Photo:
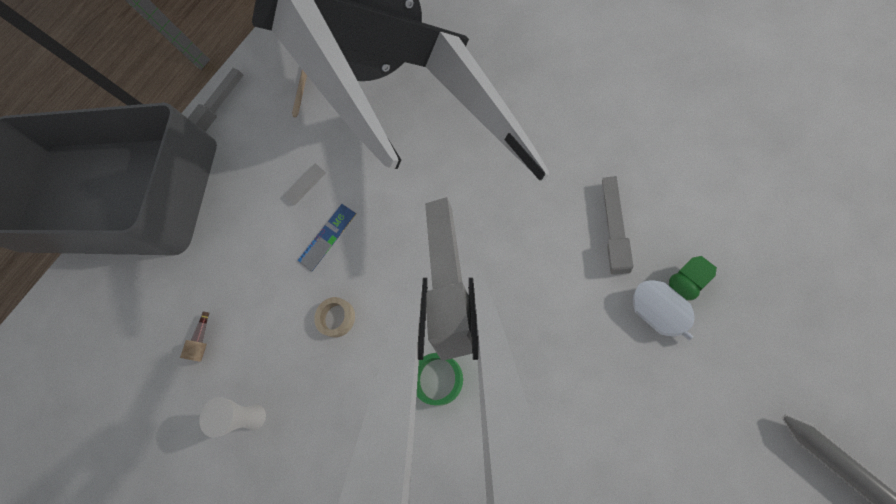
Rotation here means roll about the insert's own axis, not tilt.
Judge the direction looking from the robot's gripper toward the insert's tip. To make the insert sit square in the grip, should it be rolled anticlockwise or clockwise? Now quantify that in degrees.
17° clockwise

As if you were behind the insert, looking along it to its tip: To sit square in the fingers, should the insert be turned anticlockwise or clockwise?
clockwise

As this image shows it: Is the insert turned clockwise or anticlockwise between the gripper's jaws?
anticlockwise

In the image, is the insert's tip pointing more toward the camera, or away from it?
away

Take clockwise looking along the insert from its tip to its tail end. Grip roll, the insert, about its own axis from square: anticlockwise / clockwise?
clockwise
